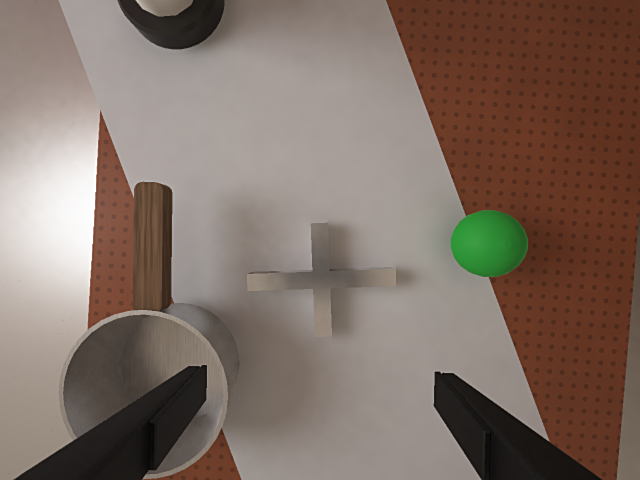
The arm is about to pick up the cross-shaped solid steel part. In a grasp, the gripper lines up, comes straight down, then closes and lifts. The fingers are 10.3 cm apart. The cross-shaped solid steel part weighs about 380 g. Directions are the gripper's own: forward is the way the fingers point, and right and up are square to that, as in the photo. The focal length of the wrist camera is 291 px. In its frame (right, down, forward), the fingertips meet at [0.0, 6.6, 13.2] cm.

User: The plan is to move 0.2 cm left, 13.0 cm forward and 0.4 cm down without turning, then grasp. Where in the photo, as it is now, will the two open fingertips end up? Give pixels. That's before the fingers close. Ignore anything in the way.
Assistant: [261, 314] and [375, 317]

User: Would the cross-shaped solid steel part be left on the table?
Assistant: No.
